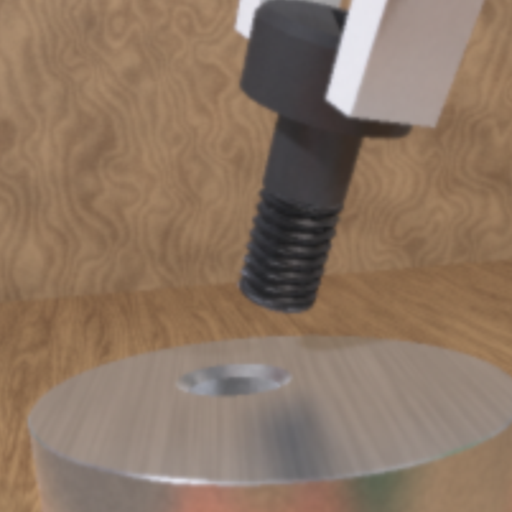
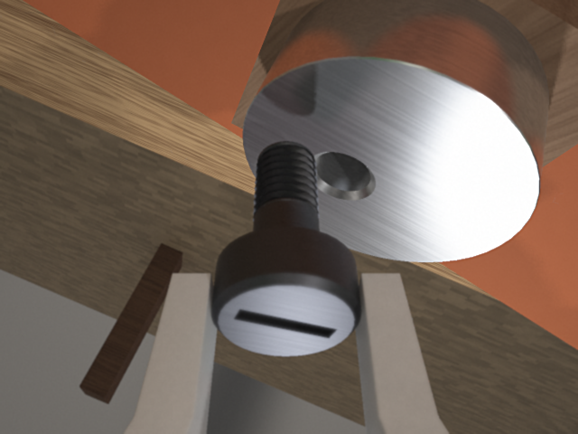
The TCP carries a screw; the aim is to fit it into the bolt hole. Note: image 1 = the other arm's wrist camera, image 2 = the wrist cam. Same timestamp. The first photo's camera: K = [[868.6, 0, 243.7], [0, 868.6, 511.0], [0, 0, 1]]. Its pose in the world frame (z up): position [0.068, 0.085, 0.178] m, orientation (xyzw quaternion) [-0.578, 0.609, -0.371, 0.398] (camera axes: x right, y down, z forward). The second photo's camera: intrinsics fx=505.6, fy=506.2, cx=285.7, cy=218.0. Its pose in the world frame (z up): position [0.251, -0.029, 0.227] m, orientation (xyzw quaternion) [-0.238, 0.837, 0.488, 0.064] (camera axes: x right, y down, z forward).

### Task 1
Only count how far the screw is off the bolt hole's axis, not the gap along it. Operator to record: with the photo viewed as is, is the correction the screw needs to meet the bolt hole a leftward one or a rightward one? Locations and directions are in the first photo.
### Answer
Leftward

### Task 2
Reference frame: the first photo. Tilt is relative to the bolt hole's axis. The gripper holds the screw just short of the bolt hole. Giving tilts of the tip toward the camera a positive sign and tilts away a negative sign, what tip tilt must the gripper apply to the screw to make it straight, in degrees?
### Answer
+15°

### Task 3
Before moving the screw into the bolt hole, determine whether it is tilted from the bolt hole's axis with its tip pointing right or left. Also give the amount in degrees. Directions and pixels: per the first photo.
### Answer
left, 16 degrees

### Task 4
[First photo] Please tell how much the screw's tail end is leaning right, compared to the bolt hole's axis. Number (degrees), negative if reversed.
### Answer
16

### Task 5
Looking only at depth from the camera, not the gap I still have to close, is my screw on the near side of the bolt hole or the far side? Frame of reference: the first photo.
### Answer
It's on the far side.

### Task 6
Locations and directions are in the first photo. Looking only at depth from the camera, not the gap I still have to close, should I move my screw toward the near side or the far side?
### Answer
Toward the near side.
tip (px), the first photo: [276, 295]
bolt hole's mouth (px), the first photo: [233, 379]
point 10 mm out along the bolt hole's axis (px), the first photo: [230, 324]
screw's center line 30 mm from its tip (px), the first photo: [317, 139]
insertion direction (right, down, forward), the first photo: [0.06, 0.91, 0.41]
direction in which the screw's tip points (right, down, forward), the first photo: [-0.22, 0.76, 0.62]
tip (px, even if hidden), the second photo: [286, 162]
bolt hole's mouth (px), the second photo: [340, 177]
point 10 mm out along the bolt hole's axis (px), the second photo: [330, 203]
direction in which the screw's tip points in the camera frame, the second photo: [0.00, -0.74, 0.67]
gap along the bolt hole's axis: 12 mm
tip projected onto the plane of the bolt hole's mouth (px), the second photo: [300, 132]
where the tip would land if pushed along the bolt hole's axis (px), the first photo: [278, 353]
